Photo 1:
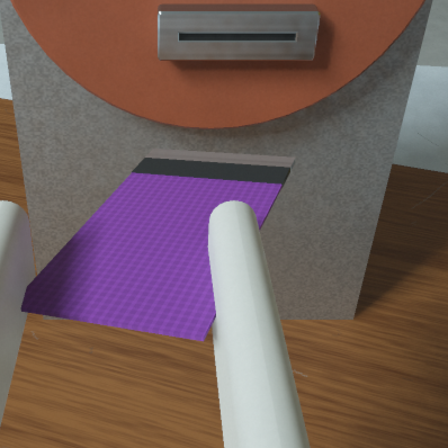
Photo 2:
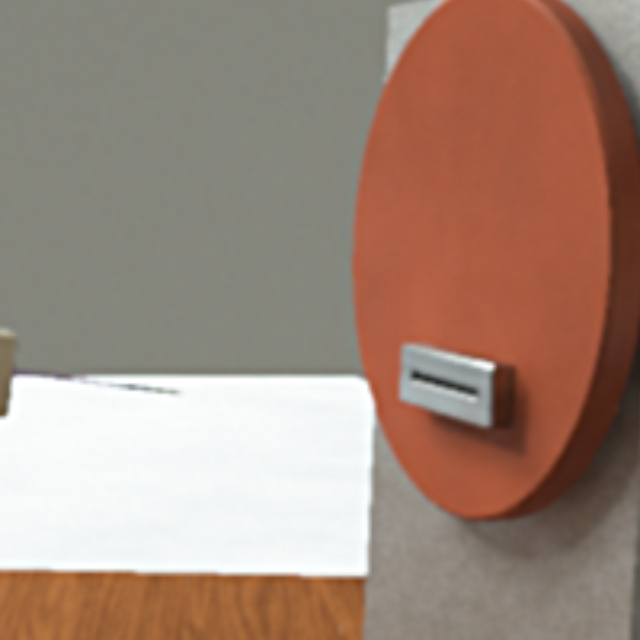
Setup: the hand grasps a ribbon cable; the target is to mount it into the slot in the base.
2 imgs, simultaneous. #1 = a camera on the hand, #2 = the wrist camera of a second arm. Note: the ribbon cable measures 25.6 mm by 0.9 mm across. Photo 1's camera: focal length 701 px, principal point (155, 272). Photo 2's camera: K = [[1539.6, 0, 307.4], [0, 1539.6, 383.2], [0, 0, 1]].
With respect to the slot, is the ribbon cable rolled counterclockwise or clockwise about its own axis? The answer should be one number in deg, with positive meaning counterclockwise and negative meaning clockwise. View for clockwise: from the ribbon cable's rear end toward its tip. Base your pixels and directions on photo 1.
7
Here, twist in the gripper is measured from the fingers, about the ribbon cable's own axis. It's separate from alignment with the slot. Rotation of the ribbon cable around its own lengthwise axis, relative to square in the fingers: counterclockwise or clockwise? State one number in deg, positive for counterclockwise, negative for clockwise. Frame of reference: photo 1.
6
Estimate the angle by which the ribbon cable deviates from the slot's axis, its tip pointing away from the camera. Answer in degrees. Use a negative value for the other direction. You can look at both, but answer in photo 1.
10
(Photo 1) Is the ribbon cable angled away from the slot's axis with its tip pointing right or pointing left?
right
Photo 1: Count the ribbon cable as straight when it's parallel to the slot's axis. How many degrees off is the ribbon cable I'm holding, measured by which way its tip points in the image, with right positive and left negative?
19°
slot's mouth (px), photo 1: (237, 37)
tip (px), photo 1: (221, 155)
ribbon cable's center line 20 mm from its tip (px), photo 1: (183, 208)
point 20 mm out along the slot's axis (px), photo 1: (246, 74)
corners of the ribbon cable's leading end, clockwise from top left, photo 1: (154, 148), (294, 157), (294, 162), (154, 153)
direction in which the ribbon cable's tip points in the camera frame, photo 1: [0.36, -0.53, 0.77]
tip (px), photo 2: (180, 392)
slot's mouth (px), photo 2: (442, 384)
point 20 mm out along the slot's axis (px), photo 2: (345, 386)
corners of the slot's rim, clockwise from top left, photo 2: (411, 371), (477, 389), (476, 398), (410, 379)
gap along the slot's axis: 49.2 mm
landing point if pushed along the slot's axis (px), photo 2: (425, 387)
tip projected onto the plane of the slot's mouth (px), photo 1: (206, 44)
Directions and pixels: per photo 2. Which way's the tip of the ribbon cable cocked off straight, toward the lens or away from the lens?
Toward
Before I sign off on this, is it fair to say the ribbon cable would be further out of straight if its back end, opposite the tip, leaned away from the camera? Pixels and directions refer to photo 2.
Yes
